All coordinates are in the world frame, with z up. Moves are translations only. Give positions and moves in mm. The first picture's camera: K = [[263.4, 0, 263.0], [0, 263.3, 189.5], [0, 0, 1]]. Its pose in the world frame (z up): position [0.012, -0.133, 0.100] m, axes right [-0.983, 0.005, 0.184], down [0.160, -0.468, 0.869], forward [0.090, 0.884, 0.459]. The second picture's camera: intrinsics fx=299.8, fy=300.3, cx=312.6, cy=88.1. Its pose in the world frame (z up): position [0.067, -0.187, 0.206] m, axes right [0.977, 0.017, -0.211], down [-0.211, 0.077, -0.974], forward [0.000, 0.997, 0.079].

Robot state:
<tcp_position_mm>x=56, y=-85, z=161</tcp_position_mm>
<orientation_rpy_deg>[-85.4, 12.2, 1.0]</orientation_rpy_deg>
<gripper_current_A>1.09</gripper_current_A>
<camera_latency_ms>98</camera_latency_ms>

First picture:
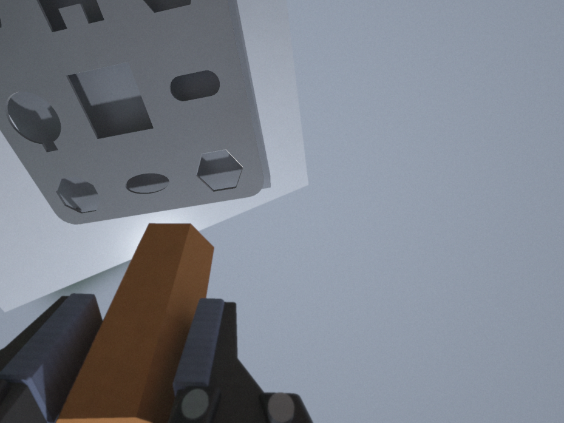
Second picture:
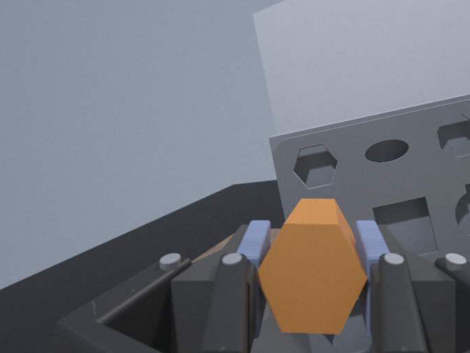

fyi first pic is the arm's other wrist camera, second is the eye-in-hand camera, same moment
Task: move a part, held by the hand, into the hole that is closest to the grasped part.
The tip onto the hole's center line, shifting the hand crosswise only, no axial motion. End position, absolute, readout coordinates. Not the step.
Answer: x=56, y=-85, z=171

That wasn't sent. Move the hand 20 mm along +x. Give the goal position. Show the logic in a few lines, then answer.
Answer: Now at x=56, y=-85, z=161
Move by x=20, y=0, z=0
x: 56 + 20 = 76
y: -85 + 0 = -85
z: 161 + 0 = 161
Answer: x=76, y=-85, z=161
